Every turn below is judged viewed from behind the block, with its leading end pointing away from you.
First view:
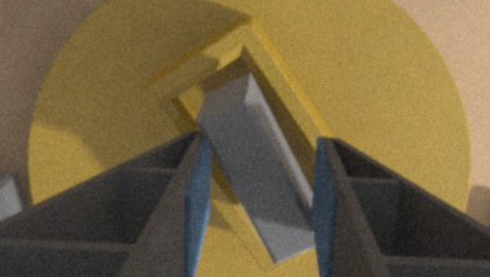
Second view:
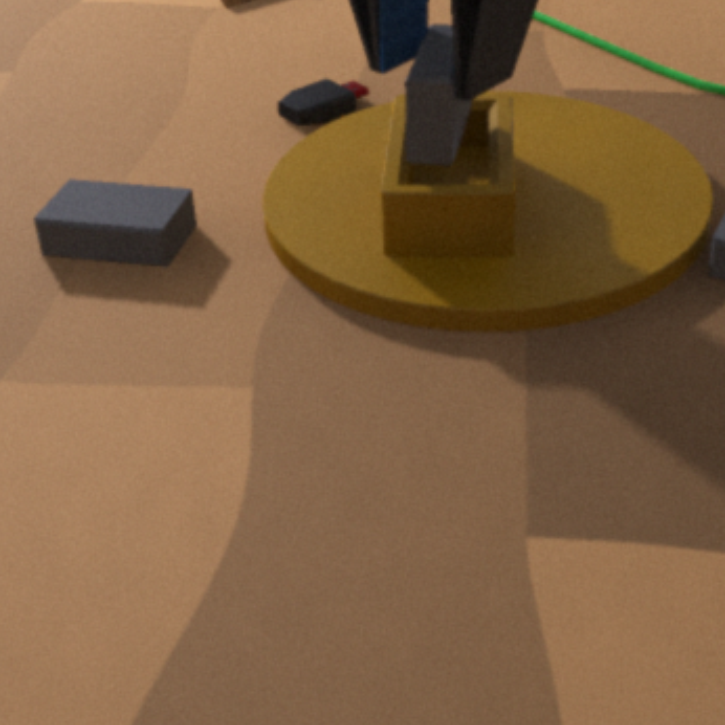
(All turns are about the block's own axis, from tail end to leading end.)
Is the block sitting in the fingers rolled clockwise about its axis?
No
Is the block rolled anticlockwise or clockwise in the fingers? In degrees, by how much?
Anticlockwise, 29 degrees
